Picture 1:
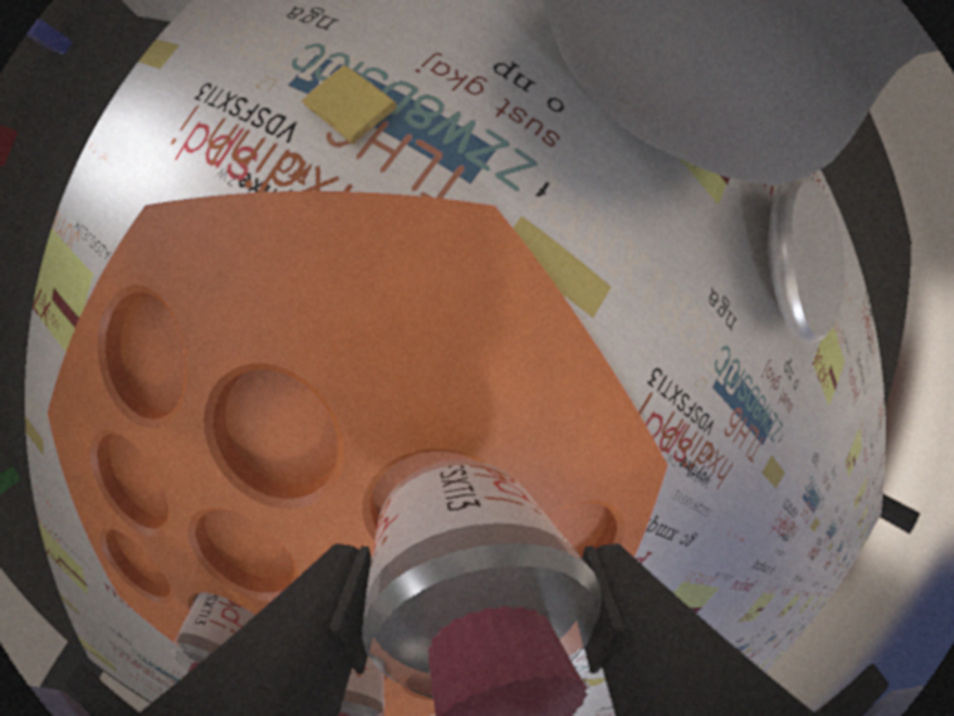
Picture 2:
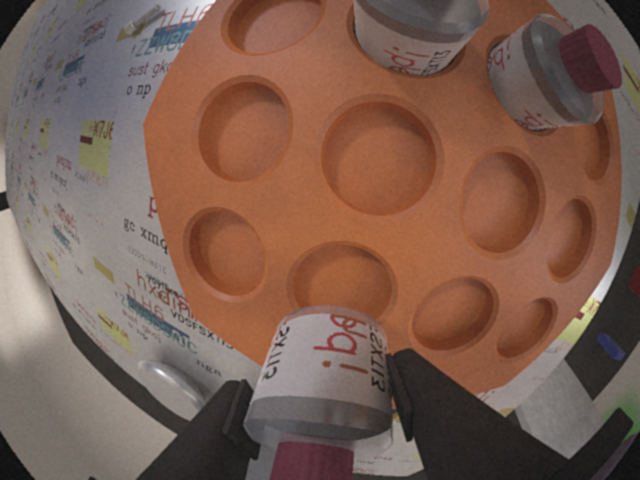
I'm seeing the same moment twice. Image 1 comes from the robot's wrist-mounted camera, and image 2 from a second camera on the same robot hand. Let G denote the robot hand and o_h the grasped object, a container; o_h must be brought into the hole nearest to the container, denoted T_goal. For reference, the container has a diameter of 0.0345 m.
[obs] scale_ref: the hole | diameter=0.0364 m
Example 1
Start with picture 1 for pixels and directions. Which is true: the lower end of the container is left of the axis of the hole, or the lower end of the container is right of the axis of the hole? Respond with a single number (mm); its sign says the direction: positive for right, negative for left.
4.1
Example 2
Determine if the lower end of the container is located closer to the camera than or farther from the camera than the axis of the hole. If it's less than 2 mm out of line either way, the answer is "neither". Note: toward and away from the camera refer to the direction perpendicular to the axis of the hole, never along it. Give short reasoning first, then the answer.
Picture 1: leading end at (457, 528), hole at (437, 514)
Picture 2: leading end at (331, 340), hole at (341, 294)
Let g be the gap along the axis, d the offset away from picture 1's camera, and s the offset to the right in picture 1
s ≈ 4.1 mm
In picture 1 it looks 3.8 mm out along the axis: 0.6 g + 0.8 d - 0.03 s = 3.8
In picture 2 it looks 15.0 mm out along the axis: 0.53 g - 0.76 d + 0.38 s = 15.0
Solving: g = 15.6 mm, d = -6.8 mm
So: Closer
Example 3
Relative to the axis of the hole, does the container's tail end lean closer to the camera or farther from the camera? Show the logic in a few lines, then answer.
If it were straight, the container would be seen about 40° from end-on
It's seen about 31° from end-on
Its tail end leans 40 - 31 = 9° closer to the camera, so its leading end points farther from the camera
So: Closer
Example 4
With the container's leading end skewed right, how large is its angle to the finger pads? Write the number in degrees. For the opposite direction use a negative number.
-10
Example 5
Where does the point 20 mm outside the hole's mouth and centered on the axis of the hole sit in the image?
(445, 565)
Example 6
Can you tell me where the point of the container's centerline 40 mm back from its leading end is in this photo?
(499, 672)
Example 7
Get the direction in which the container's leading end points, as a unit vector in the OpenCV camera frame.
[-0.18, -0.04, 0.98]
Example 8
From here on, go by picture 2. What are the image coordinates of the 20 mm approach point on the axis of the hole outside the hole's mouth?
(334, 331)
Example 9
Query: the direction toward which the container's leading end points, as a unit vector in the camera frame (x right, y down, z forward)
[0.12, -0.44, 0.89]
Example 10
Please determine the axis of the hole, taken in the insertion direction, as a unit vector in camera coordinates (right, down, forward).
[0.17, -0.31, 0.94]
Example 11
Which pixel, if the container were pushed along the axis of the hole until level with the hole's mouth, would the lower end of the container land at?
(336, 312)
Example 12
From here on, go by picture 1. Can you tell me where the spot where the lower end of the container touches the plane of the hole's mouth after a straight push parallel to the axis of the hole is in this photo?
(449, 491)
